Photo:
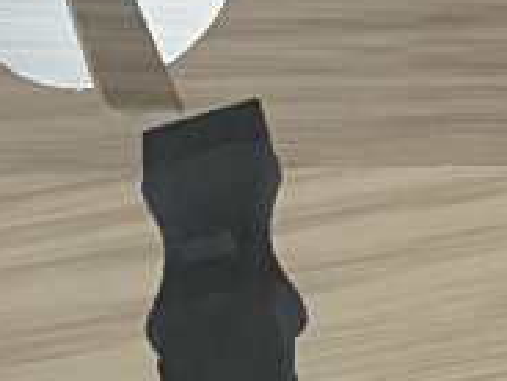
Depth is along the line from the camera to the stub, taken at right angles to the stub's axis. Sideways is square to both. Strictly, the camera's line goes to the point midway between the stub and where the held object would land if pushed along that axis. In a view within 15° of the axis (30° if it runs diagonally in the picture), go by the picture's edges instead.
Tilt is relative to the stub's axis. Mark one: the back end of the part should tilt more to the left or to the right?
right
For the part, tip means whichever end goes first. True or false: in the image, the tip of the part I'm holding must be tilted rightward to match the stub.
False
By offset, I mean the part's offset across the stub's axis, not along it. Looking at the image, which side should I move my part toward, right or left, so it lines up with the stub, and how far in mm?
Left, 8 mm
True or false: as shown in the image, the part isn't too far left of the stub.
True
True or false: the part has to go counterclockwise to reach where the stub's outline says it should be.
False.
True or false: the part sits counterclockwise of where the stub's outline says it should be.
True.
